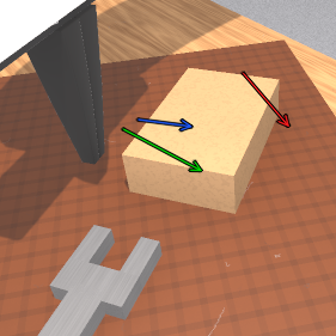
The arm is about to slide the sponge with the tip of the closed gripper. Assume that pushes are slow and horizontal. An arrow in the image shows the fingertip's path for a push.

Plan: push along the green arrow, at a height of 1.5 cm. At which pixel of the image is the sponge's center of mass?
(209, 132)

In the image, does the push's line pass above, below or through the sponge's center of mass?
Below it

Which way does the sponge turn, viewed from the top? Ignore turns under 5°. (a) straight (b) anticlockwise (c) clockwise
b
